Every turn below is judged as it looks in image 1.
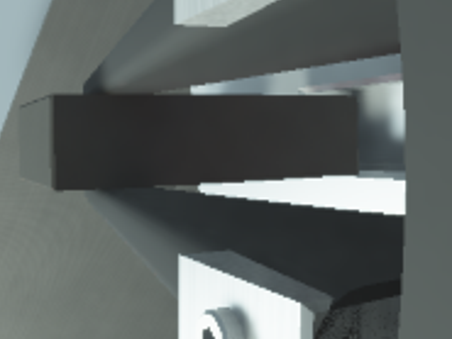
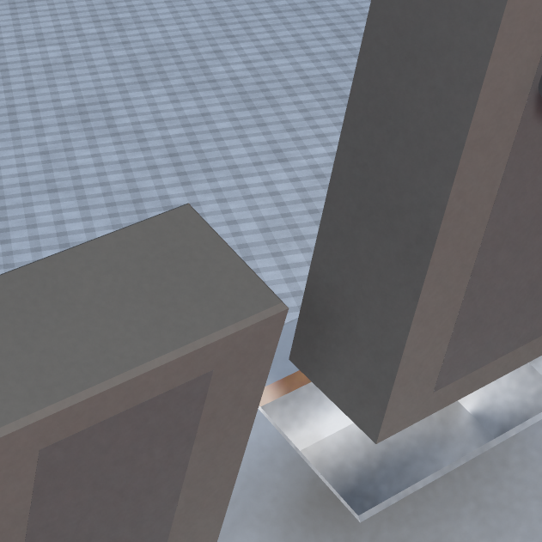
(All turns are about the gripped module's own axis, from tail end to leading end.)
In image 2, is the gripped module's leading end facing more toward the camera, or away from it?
away
